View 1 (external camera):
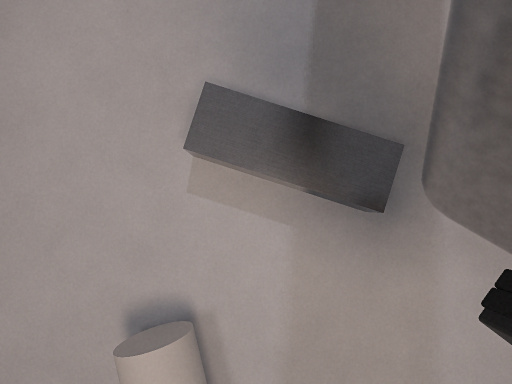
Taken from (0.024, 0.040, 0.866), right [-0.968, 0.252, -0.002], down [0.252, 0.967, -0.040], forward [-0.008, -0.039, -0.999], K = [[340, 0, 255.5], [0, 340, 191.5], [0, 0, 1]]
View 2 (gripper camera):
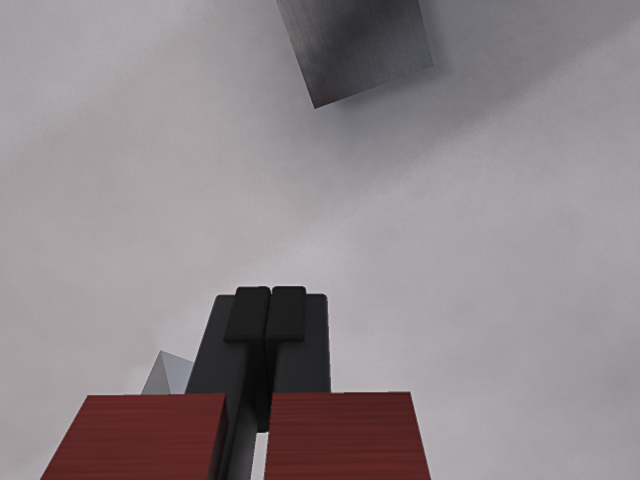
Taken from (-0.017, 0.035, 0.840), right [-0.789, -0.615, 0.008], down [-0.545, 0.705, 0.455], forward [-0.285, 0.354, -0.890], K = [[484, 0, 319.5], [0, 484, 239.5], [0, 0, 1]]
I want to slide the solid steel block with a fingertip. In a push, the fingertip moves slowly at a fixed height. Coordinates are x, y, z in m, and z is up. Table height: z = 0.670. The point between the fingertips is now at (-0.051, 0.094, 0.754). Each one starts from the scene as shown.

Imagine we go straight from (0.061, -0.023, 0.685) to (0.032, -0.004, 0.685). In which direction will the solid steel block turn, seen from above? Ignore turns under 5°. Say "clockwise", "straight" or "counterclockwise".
straight

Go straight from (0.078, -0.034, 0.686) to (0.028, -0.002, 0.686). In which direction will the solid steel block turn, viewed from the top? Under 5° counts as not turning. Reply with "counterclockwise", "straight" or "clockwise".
straight
